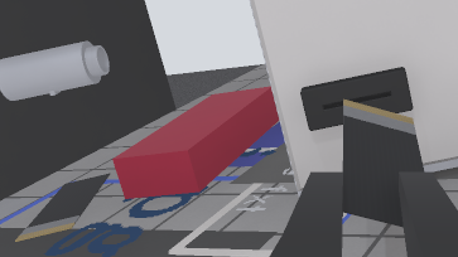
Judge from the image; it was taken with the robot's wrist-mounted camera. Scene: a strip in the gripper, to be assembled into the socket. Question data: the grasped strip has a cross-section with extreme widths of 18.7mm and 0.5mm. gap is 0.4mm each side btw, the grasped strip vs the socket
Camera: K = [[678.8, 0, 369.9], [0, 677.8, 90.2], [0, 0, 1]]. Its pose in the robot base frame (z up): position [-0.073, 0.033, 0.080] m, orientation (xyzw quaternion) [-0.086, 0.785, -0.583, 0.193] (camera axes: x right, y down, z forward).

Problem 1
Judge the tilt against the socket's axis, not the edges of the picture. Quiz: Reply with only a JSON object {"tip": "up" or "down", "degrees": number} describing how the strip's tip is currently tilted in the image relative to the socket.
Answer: {"tip": "up", "degrees": 8}

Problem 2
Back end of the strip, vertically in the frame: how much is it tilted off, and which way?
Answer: 8°, down

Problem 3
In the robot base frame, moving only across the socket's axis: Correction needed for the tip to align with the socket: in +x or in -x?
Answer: +x

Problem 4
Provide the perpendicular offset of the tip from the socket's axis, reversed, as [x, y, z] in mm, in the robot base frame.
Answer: [5.3, 2.3, -1.3]

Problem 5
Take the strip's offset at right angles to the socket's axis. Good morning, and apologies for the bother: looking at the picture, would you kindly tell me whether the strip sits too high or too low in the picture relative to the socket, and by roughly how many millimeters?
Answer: Too high, by 2 mm

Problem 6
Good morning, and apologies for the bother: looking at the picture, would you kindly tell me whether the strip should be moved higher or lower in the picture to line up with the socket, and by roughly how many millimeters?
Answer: Lower, by 2 mm

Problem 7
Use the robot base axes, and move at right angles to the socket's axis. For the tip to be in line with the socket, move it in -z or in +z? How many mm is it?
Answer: 1 mm -z

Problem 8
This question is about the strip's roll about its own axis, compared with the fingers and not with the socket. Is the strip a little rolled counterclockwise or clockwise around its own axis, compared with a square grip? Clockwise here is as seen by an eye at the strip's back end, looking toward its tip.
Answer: clockwise

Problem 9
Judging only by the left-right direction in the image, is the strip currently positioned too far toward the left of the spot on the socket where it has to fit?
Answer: No

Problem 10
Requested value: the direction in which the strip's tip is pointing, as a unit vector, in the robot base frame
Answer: [0.37, -0.92, 0.13]

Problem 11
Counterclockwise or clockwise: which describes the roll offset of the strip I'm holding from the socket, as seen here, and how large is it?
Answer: Clockwise, 29°.

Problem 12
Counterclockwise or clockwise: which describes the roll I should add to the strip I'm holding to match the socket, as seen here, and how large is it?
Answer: Counterclockwise, 29°.

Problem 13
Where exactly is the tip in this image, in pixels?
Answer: [378, 109]

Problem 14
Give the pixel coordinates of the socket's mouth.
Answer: [357, 100]

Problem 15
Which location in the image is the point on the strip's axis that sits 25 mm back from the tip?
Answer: [383, 153]

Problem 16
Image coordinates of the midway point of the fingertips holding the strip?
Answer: [371, 180]

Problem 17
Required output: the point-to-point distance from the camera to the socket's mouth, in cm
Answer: 19.3 cm

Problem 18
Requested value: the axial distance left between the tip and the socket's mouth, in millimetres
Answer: 18

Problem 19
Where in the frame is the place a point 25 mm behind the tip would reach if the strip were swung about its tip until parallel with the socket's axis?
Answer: [382, 139]

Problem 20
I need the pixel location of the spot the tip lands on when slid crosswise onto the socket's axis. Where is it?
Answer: [357, 118]

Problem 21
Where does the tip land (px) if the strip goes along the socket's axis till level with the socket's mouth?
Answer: [375, 92]

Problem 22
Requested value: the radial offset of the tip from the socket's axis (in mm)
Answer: 6
